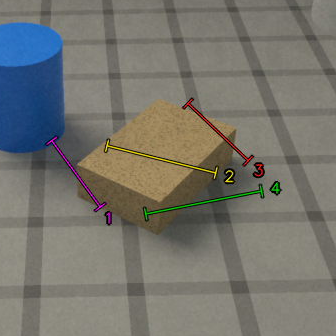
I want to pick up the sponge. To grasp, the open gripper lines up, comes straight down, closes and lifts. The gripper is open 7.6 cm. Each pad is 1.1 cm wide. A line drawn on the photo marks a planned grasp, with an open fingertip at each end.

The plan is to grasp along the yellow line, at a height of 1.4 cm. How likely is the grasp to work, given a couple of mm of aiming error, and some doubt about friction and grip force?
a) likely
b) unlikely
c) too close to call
a
